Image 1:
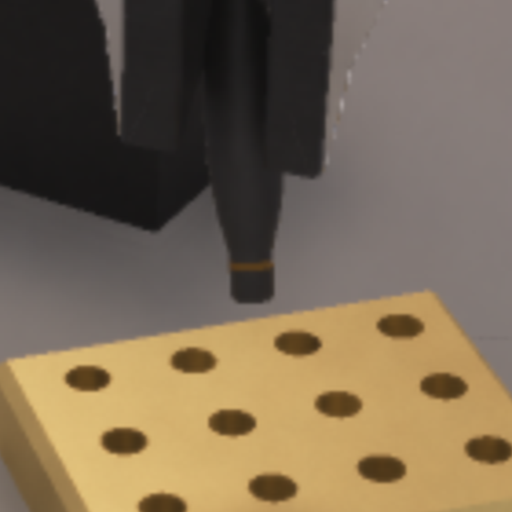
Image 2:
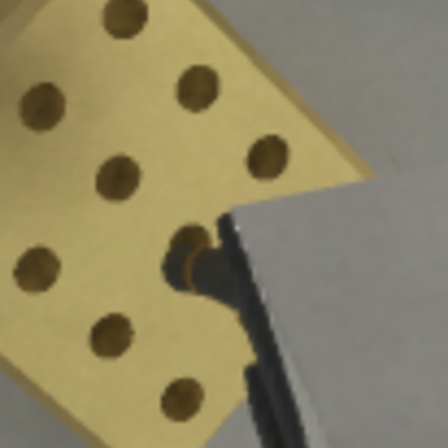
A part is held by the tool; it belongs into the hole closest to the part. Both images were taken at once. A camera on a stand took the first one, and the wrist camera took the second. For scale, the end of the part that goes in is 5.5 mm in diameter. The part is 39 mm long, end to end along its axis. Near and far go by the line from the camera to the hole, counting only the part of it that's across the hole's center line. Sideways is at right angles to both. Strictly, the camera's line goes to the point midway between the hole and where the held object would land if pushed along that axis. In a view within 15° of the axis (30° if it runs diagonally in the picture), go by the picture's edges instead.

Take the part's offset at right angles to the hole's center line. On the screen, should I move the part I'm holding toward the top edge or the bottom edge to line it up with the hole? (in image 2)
top
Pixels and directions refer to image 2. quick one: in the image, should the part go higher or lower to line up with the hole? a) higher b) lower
a
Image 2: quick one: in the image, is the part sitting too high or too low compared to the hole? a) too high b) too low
b
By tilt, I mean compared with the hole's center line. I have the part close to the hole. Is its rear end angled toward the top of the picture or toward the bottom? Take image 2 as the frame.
Top
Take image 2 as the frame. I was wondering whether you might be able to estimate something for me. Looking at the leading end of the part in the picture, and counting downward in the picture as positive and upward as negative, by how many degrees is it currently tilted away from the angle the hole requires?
+21°
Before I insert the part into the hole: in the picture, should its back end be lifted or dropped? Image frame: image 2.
Dropped
